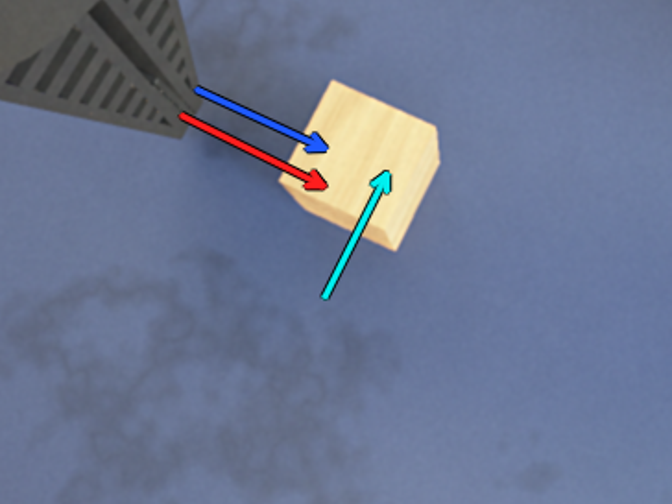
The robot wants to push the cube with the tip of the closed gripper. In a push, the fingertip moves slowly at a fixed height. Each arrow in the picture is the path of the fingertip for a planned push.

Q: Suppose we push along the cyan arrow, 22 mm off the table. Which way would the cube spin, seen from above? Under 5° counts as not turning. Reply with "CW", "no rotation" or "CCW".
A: CCW
